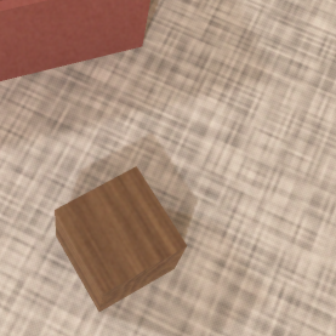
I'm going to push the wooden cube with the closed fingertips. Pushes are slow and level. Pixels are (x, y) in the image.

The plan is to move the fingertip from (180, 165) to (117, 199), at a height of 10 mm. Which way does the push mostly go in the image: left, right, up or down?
left

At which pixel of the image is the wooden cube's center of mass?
(117, 240)

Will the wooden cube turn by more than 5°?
Yes
